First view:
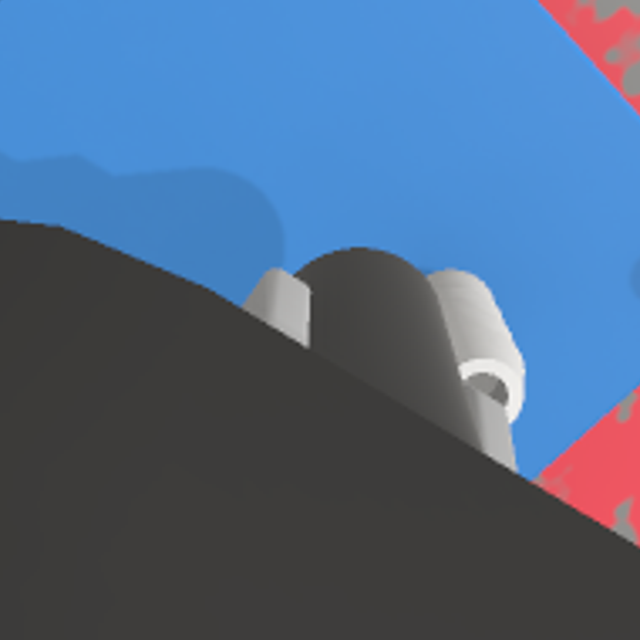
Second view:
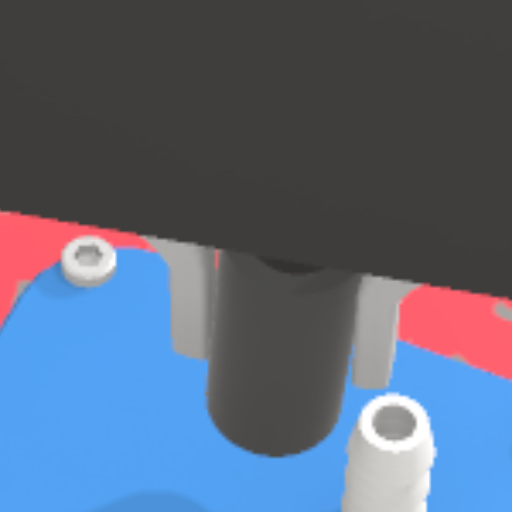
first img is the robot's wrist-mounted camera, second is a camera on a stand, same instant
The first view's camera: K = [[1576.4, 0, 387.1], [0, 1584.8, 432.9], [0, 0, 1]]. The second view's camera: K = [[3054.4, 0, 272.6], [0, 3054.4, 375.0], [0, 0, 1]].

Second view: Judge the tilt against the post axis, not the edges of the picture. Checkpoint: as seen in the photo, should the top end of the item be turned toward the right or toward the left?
left

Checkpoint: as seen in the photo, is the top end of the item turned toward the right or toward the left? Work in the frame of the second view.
right

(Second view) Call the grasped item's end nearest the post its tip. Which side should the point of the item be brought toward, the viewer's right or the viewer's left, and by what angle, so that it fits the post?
The viewer's right, 2°

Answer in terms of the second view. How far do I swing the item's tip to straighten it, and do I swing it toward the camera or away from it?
5°, toward the camera

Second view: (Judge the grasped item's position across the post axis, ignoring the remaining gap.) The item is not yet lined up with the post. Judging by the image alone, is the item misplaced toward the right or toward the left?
Toward the left

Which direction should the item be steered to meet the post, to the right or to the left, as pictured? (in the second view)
It should be steered to the right.

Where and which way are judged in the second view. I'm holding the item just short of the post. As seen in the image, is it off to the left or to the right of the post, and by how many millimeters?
To the left, 12.3 mm

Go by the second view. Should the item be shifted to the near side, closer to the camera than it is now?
Yes

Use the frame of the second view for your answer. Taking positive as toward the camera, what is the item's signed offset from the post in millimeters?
-1.1 mm
